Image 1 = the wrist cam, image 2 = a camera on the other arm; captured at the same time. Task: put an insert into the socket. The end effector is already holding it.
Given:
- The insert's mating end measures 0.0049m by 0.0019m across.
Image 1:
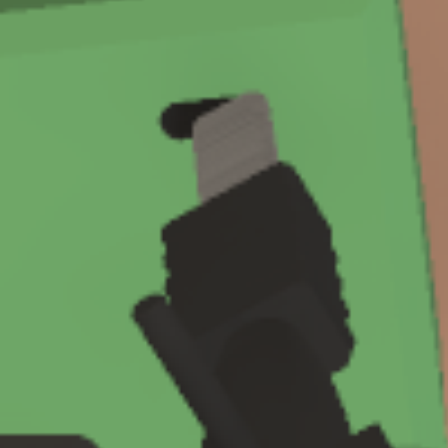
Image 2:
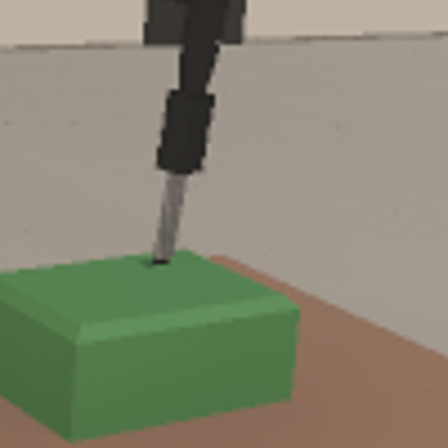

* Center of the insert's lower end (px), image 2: (163, 258)

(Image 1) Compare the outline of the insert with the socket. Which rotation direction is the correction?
Clockwise

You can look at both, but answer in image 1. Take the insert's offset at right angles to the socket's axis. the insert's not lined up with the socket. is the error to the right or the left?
to the right

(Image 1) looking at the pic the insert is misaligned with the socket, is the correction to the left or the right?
to the left
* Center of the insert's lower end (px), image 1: (230, 117)
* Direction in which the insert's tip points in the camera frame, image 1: [-0.15, -0.24, 0.96]
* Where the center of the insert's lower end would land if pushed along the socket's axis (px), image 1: (230, 113)
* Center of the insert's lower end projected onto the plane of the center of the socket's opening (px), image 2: (162, 261)
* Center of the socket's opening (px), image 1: (205, 118)
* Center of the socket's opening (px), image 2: (155, 262)

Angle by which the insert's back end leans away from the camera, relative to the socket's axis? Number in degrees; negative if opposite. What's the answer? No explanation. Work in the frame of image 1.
0

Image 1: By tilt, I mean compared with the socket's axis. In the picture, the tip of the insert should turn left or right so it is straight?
right

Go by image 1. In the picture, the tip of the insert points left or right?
left
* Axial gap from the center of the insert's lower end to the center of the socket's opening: 0.6 mm
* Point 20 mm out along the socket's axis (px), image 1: (184, 270)
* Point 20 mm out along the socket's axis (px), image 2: (164, 148)
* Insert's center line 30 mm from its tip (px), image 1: (266, 368)
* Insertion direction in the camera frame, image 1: [-0.05, -0.23, 0.97]
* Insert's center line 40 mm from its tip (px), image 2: (203, 26)
